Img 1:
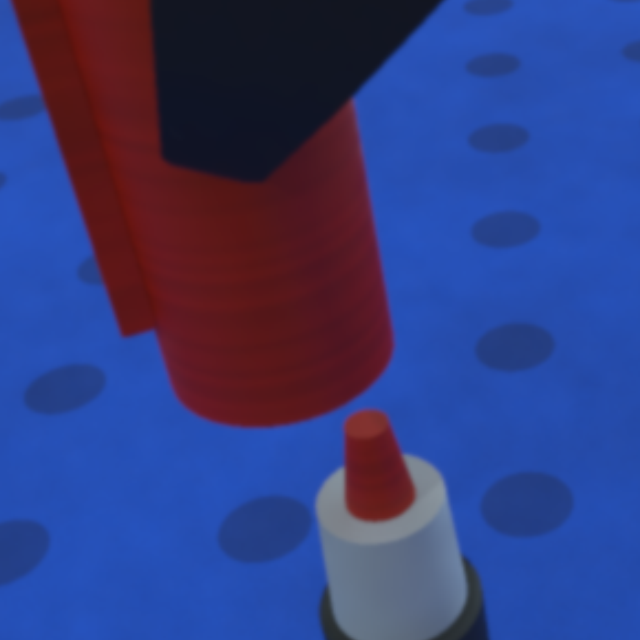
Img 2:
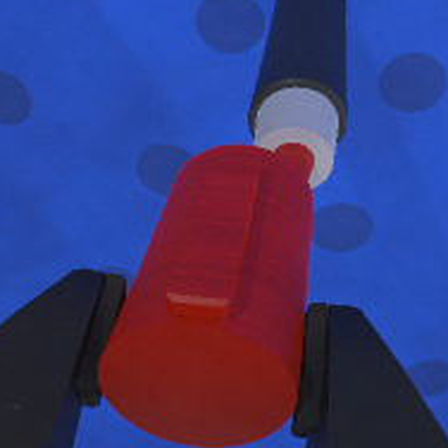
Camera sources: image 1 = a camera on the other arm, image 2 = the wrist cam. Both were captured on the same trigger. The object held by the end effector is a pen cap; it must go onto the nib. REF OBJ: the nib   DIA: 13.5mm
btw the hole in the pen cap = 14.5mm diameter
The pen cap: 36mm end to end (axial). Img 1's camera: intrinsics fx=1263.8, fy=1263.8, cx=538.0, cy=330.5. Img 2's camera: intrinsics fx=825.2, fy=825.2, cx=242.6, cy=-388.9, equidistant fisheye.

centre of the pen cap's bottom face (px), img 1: (284, 357)
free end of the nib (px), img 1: (366, 423)
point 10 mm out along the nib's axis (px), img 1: (348, 333)
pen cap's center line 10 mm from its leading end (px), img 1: (258, 251)
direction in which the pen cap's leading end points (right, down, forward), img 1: [0.07, 0.80, 0.59]
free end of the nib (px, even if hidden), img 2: (288, 190)
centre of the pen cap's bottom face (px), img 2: (242, 200)
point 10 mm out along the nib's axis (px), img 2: (283, 227)
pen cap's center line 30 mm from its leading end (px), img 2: (205, 353)
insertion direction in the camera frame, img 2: [0.11, 0.14, 0.98]
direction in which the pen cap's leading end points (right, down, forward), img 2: [0.11, 0.14, 0.98]
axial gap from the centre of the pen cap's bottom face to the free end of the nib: 13.2 mm
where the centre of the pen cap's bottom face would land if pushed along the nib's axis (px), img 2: (253, 152)
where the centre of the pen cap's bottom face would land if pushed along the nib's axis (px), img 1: (313, 480)
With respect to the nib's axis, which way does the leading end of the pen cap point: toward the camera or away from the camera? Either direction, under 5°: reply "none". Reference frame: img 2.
none
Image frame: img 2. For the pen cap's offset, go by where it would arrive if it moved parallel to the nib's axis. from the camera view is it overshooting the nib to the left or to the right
to the left
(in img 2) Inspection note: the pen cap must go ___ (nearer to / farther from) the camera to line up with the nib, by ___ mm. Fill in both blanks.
Farther from, 5.6 mm
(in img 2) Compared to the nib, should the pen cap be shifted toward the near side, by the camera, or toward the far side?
Toward the far side, 5.6 mm.
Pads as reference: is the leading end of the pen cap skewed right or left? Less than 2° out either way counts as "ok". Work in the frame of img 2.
right
